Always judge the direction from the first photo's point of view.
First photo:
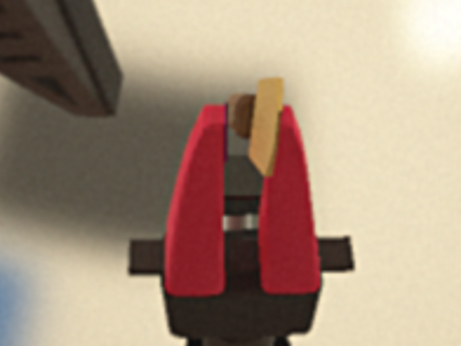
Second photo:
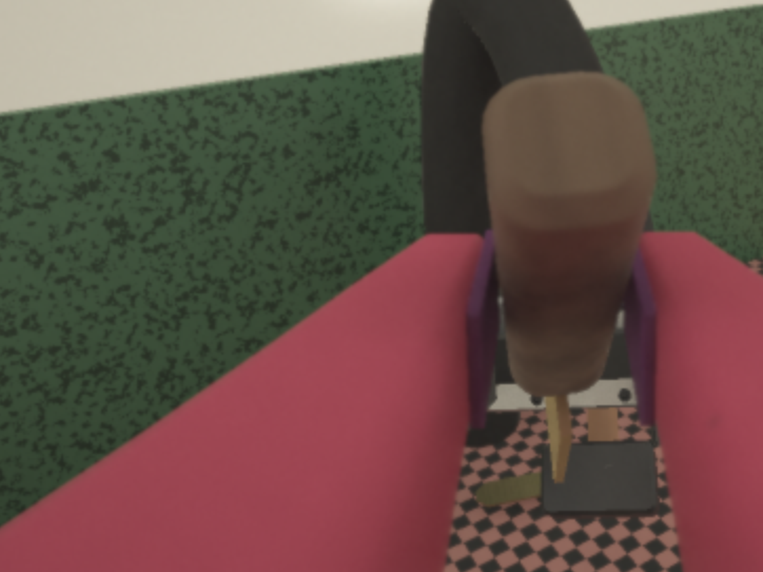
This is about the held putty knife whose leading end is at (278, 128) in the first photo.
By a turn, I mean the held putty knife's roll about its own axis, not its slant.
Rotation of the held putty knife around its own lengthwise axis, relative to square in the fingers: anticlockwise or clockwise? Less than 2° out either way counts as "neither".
Clockwise
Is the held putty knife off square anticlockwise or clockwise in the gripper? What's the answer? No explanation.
Clockwise
